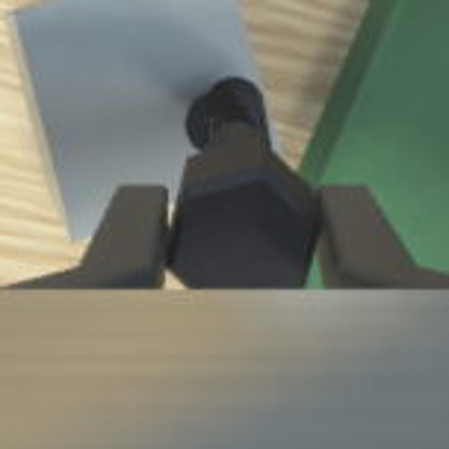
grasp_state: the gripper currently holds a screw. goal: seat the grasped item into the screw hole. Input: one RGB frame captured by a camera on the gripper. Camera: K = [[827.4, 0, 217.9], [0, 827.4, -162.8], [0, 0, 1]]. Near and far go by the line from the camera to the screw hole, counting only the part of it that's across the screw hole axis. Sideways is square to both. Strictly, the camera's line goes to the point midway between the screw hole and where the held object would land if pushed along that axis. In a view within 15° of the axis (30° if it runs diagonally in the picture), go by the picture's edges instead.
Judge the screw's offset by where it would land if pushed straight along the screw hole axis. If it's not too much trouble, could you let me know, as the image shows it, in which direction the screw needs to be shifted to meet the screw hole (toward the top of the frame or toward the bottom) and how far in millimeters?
Toward the bottom of the frame, 4.6 mm

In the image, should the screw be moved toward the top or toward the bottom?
Bottom

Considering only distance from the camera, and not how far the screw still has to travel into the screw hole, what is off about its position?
It is too far from the camera

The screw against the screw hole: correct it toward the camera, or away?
toward the camera

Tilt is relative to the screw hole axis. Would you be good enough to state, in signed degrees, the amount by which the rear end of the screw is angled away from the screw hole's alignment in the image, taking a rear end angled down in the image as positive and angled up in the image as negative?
+17.2°

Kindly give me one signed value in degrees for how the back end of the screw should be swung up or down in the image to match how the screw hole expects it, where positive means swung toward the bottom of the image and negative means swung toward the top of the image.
-17.2°

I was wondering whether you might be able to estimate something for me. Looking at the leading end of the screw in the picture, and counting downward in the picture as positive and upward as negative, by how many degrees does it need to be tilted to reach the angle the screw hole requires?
+17.2°

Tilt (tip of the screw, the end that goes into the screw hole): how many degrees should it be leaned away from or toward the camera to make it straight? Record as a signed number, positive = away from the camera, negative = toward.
-12.3°

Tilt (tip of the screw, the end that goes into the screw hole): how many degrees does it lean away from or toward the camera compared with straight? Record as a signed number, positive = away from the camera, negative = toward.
12.3°

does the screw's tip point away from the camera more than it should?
yes
